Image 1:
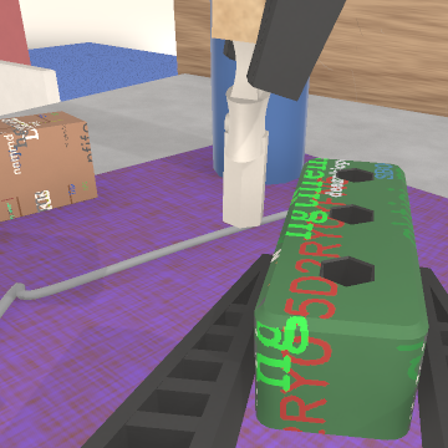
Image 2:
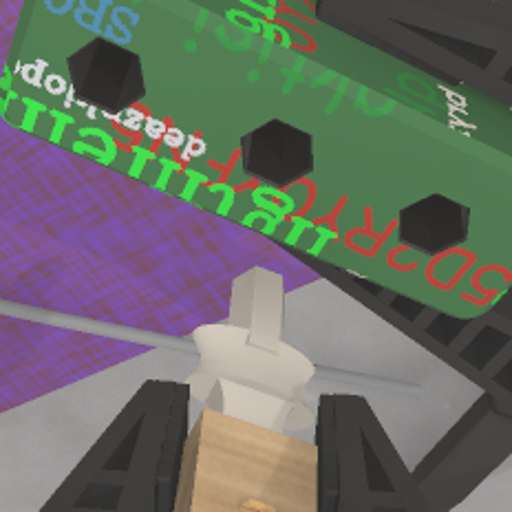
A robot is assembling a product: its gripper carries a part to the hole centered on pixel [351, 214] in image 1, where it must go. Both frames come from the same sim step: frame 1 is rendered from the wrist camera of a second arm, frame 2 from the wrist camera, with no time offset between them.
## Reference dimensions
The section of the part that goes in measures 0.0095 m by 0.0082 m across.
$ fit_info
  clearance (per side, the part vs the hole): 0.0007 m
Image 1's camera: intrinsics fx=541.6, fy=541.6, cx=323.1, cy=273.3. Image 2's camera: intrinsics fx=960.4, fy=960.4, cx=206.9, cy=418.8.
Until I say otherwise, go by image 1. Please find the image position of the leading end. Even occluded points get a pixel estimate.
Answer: (243, 219)

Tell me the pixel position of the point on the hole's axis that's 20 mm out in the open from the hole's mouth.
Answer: (359, 128)

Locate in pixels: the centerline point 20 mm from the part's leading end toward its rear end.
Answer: (247, 129)

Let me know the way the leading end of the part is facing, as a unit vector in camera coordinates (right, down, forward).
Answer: [-0.12, 0.86, 0.50]

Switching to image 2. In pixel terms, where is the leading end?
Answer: (259, 287)

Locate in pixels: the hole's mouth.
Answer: (277, 154)

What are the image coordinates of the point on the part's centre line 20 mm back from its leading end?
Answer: (253, 368)

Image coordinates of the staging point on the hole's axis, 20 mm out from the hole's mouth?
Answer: (267, 238)

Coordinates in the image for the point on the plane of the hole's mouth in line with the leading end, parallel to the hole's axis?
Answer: (259, 286)

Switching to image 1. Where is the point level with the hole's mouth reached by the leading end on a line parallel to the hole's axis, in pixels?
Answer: (243, 221)

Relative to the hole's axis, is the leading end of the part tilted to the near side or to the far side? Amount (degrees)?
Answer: 0°

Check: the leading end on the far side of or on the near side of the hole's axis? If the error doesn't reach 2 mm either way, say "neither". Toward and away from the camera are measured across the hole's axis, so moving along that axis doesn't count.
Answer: near side

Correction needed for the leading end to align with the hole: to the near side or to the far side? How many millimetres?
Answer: far side, 6.2 mm

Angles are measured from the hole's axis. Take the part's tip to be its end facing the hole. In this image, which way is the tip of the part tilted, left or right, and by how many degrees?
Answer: Left, 4 degrees

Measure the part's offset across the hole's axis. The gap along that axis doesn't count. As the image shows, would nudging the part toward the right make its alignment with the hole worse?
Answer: No

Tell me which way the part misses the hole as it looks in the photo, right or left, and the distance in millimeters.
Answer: Left, 24.6 millimeters

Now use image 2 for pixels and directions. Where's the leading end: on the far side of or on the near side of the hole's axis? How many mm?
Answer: far side, 25.3 mm

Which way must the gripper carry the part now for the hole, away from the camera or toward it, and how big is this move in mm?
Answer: Toward the camera, 25.3 mm.
